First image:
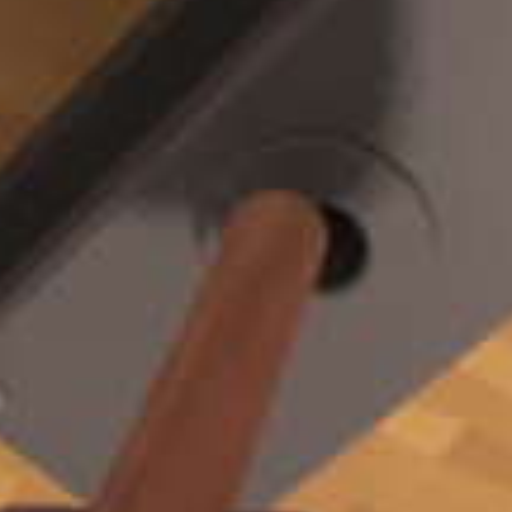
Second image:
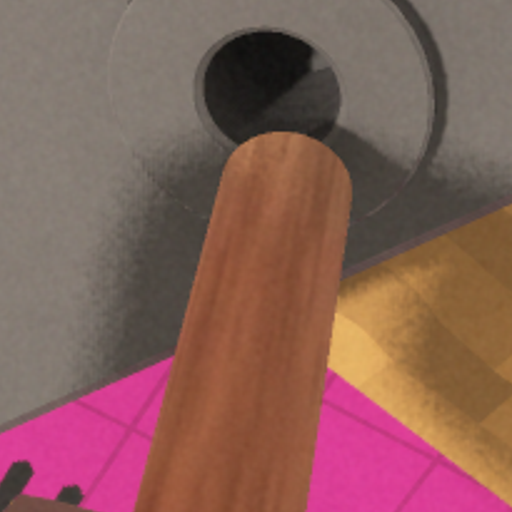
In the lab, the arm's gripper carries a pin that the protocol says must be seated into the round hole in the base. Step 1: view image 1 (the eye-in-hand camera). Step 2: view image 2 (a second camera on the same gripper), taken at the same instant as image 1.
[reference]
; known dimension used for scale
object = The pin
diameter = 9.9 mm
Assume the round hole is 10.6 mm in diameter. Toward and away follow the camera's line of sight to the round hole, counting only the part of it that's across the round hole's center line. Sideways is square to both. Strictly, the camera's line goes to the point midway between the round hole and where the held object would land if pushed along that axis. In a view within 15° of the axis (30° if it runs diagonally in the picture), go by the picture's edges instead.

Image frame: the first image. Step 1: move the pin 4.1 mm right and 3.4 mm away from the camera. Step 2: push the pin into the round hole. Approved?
Not yet. Swing the pin's back end 2° right, pivoting on its tip. Then make that move, and slide it straight in.
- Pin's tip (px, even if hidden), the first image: [281, 229]
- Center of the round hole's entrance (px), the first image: [316, 250]
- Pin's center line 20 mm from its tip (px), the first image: [240, 327]
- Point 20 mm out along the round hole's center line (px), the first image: [290, 348]
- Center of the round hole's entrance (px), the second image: [270, 98]
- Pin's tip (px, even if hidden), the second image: [288, 181]
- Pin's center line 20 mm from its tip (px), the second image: [259, 322]
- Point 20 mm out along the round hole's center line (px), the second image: [228, 224]
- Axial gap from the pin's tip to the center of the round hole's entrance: 4.0 mm
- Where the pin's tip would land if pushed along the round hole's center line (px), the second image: [295, 158]
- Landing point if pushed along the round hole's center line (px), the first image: [287, 212]
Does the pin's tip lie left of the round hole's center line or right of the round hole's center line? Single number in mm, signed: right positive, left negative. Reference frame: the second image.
3.2
